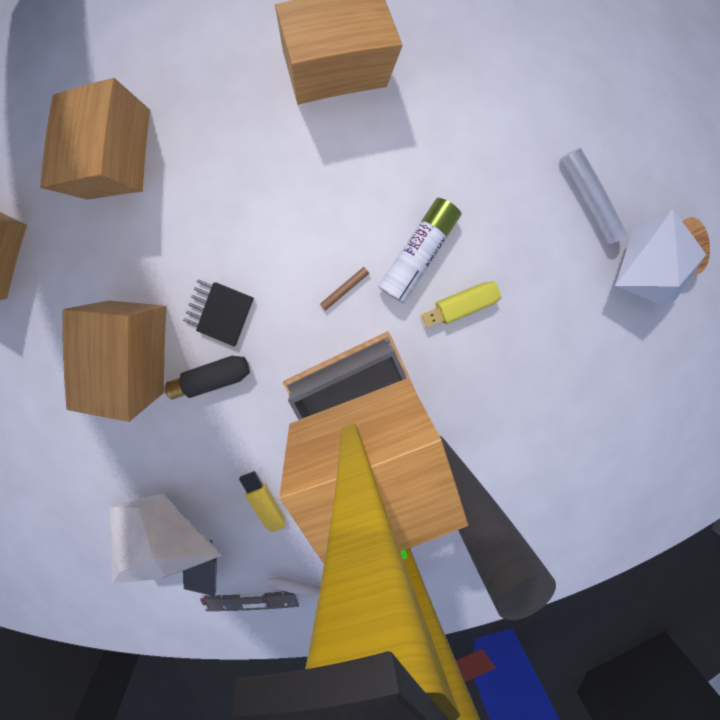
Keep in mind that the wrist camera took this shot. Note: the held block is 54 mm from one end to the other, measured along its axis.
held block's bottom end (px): (365, 439)
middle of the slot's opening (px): (360, 415)
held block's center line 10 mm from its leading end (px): (367, 450)
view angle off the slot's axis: 21°
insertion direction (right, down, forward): [-0.09, -0.22, 0.97]
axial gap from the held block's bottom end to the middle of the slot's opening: 3.60 cm
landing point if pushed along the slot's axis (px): (358, 413)
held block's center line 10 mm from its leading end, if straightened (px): (367, 448)
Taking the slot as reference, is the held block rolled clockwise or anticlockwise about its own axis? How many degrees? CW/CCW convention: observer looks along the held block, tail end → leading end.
clockwise, 4°
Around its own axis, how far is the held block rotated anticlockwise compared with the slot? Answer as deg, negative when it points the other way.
-4
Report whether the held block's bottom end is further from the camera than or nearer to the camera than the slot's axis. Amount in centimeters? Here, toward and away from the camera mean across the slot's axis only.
nearer, 0.13 cm
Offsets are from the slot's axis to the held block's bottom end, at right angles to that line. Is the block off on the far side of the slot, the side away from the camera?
No
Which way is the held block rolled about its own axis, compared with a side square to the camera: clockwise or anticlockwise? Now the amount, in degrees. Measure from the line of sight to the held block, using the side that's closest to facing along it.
anticlockwise, 11°
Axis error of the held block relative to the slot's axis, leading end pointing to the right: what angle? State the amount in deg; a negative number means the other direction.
2
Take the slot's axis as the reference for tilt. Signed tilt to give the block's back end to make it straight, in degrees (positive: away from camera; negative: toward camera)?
-6°
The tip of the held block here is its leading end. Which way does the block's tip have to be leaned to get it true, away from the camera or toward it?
Away
